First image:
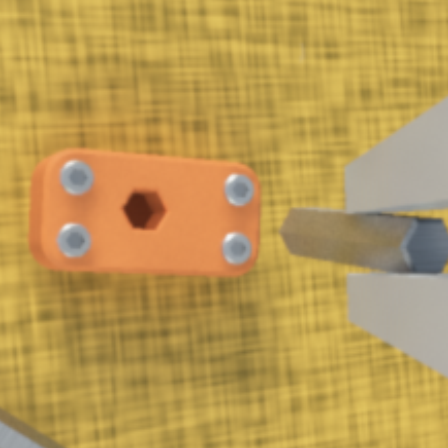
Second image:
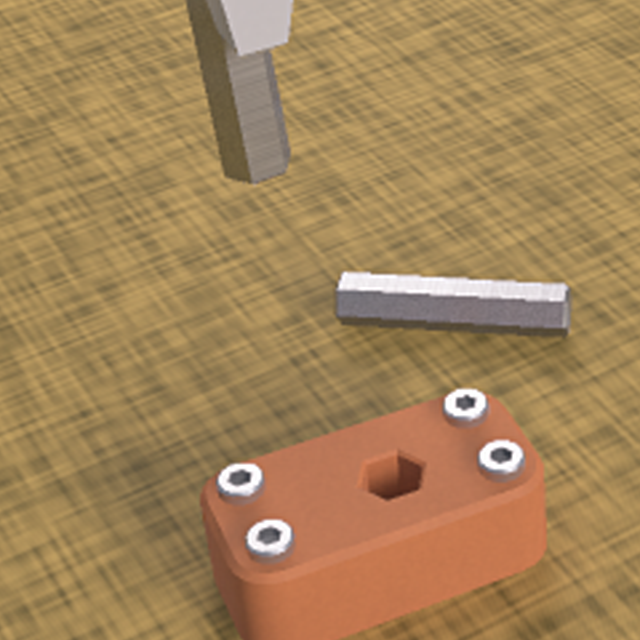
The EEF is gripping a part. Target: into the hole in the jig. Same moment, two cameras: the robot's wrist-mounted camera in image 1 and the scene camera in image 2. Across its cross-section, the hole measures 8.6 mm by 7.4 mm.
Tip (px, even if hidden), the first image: (301, 230)
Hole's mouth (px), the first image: (145, 209)
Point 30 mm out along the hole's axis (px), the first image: (197, 201)
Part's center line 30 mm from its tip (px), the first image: (407, 244)
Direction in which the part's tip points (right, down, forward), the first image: [-0.48, -0.08, 0.87]
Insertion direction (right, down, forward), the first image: [-0.45, 0.00, 0.89]
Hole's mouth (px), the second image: (391, 474)
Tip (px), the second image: (258, 168)
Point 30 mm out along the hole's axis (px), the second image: (372, 289)
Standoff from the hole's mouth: 47.8 mm
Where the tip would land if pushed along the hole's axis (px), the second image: (302, 478)
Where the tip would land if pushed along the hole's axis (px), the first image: (198, 237)
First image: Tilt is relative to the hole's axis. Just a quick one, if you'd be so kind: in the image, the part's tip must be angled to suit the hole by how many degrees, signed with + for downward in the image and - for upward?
+5°
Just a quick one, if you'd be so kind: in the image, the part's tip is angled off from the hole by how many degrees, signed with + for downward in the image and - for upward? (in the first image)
-5°
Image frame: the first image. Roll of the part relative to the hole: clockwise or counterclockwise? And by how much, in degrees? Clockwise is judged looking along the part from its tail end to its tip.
Counterclockwise, 4°
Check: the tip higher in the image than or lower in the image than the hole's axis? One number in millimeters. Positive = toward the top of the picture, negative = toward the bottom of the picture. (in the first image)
-6.2
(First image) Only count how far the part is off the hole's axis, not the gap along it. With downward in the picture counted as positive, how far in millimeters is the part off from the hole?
+6.2 mm
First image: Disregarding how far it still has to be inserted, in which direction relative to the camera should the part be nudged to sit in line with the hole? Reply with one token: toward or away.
toward
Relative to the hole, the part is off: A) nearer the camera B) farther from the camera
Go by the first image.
B
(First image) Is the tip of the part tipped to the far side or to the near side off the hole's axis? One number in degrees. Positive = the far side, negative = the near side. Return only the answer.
-1
